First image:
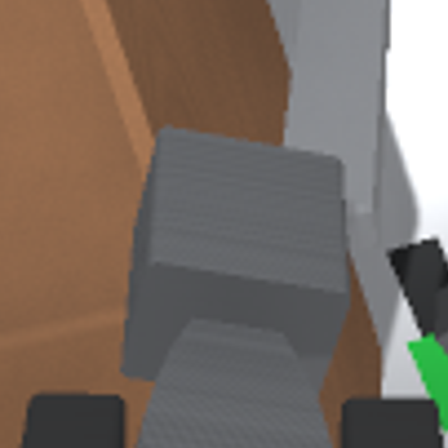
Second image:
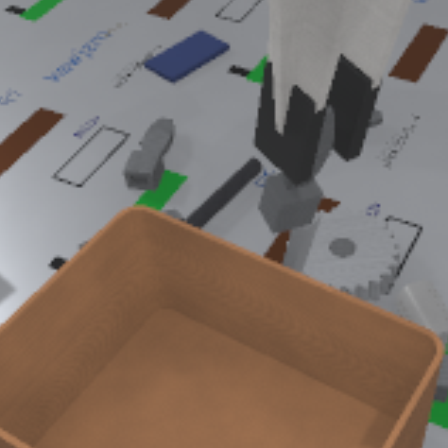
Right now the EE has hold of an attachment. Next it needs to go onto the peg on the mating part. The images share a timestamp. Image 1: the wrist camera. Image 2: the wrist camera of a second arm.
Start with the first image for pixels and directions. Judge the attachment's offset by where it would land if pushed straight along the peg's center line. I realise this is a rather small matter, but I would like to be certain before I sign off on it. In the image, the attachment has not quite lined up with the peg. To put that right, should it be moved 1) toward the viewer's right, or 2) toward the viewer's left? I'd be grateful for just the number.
1

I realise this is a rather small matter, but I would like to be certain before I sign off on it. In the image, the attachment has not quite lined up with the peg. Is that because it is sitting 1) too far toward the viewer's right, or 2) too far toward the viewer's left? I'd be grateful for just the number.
2

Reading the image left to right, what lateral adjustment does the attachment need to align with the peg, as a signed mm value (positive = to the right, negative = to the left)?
+9 mm

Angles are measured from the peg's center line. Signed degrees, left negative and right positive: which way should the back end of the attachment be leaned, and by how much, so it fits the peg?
-5°

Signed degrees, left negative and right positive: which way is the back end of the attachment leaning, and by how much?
+5°

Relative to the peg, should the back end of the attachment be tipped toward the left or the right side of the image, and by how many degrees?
Toward the left side, 5 degrees

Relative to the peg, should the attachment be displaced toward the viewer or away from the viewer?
Away from the viewer

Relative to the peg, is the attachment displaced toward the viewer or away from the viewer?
Toward the viewer

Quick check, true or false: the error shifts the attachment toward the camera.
True

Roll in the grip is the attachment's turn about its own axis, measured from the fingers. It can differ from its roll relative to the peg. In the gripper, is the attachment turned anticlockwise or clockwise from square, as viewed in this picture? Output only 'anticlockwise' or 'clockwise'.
clockwise

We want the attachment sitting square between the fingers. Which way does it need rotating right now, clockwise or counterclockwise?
It needs rotating counterclockwise, by 12°.

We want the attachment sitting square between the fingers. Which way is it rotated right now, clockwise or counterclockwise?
Right now it's rotated clockwise, by 12°.

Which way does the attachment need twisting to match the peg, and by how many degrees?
Counterclockwise, 20°

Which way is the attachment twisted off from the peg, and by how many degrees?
Clockwise, 20°

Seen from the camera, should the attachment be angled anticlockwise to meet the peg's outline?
Yes
